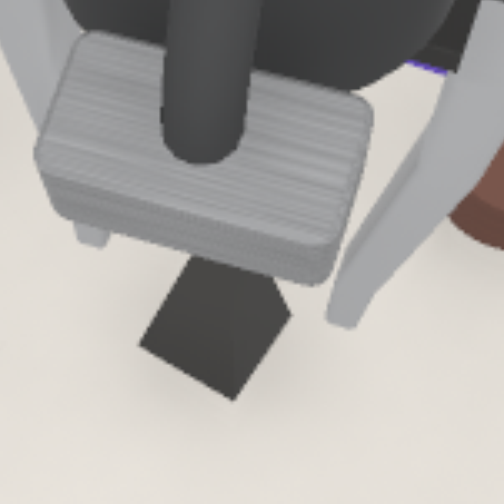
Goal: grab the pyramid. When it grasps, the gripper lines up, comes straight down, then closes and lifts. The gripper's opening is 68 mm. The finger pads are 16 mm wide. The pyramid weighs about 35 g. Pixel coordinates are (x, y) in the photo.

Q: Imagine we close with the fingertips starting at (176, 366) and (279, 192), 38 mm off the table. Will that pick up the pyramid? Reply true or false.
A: true
